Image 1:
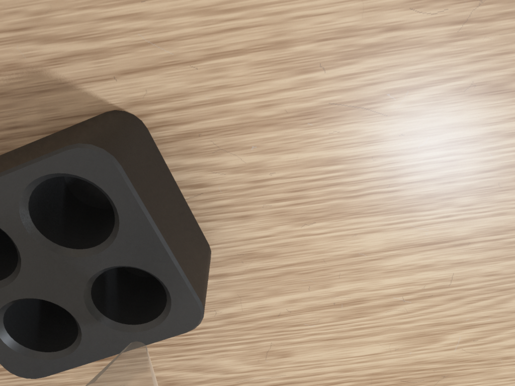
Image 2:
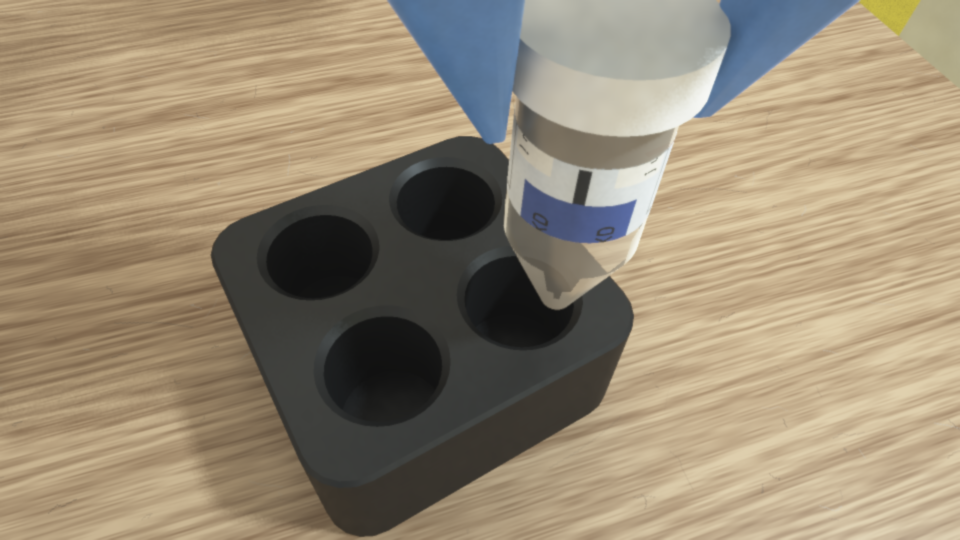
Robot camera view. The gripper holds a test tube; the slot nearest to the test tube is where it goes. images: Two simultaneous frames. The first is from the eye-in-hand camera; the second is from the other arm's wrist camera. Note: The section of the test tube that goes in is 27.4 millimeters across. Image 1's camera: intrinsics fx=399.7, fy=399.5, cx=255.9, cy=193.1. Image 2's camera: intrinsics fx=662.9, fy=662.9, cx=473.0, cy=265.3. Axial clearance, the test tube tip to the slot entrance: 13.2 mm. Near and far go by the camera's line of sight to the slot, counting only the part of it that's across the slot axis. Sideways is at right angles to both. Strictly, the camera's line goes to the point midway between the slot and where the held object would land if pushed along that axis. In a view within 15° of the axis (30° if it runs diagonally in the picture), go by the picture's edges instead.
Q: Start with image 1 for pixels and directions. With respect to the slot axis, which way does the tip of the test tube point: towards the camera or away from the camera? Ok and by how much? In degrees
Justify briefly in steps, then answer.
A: Tip at [137, 348]
10 mm back along its center line: [130, 371]
If it were straight, that would be at [130, 372]
The difference has a component of 0.9 px towards the camera
At about 2.08 px/mm, that's 0.9 / 2.08 = 0.4 mm
Its tail end leans asin(0.4 / 10) = 2° that way, so its tip points away from the camera
Answer: Away, 2°

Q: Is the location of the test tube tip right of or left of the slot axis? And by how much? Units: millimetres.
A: Right, 8.7 mm

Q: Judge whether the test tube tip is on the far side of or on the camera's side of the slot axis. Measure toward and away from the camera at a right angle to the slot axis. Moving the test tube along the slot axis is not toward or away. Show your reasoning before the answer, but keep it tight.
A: Image 1: tip at [137, 348], slot at [127, 300]
Image 2: tip at [555, 297], slot at [519, 295]
Let g be the gap along the axis, d the offset away from image 1's camera, and s the offset to the right in image 1
s ≈ 8.7 mm
In image 1 it looks 14.6 mm out along the axis: 0.69 g + 0.72 d - 0.03 s = 14.6
In image 2 it looks 0.6 mm out along the axis: 0.57 g - 0.82 d - 0.04 s = 0.6
Solving: g = 13.2 mm, d = 8.0 mm
Answer: Far side
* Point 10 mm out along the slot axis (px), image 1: [120, 320]
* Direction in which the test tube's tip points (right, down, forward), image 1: [-0.05, -0.41, 0.91]
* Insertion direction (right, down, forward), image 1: [-0.03, -0.45, 0.89]
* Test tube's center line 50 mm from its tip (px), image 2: [592, 125]
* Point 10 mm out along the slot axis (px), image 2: [522, 271]
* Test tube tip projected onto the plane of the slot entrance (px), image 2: [549, 327]
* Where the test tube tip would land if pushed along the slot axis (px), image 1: [145, 321]
